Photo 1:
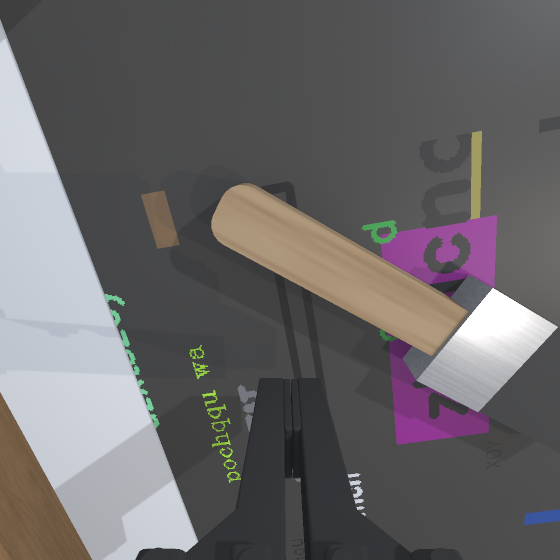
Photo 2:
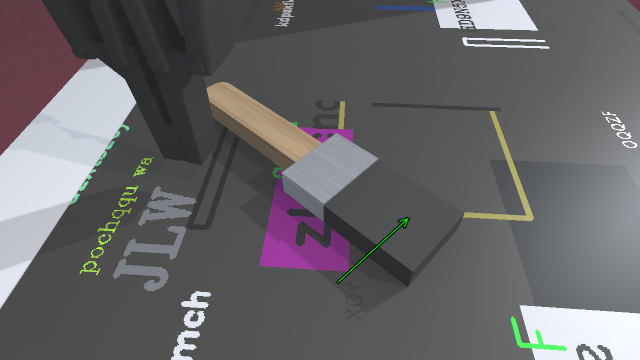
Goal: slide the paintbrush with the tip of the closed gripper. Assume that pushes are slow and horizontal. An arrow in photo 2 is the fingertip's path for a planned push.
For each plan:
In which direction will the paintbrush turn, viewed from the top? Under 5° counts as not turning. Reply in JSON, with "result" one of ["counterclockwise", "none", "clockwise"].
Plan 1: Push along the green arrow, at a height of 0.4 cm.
{"result": "counterclockwise"}
